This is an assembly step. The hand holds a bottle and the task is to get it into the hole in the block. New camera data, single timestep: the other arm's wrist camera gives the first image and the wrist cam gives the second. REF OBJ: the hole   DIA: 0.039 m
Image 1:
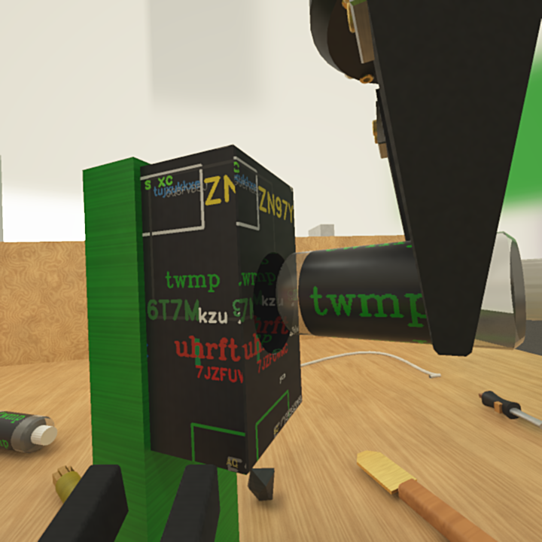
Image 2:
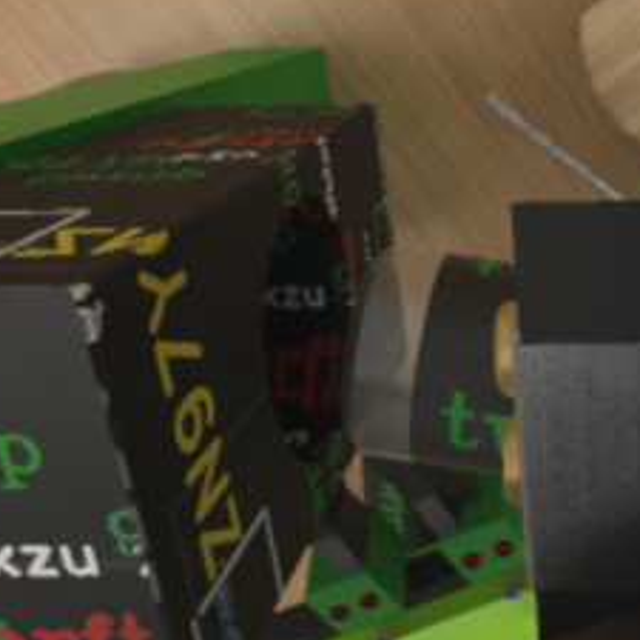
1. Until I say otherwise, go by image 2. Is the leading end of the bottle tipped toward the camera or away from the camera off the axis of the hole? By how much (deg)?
toward, 3°

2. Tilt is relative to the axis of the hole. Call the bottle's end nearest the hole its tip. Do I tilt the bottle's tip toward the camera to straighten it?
No.

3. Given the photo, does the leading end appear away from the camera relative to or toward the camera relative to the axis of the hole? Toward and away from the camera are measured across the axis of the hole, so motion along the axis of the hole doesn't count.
toward

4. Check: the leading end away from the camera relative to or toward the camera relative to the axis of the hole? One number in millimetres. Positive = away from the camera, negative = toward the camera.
-2.7

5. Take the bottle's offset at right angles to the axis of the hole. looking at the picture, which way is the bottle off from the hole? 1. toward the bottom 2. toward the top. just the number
1

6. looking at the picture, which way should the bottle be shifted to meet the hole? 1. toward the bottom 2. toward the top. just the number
2

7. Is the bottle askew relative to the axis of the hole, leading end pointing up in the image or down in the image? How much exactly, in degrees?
up, 10°

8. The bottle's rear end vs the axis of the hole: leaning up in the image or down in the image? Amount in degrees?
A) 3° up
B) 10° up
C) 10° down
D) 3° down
C
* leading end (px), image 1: (295, 293)
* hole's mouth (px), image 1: (276, 302)
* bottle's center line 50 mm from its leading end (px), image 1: (449, 290)
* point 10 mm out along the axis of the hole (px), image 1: (301, 302)
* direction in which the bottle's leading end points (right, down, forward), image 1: [-0.84, 0.06, 0.54]
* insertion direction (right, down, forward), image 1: [-0.92, 0.04, 0.39]
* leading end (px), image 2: (367, 346)
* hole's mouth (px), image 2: (316, 330)
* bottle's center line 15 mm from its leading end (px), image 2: (471, 362)
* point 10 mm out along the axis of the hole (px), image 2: (384, 329)
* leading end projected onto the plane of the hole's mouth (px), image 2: (310, 347)
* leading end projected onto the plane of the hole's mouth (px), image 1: (275, 293)

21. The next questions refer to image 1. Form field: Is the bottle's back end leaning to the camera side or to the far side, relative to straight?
The back end leans 10° to the camera side.

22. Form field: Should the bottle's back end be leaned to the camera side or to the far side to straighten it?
The back end should be leaned 10° to the far side.
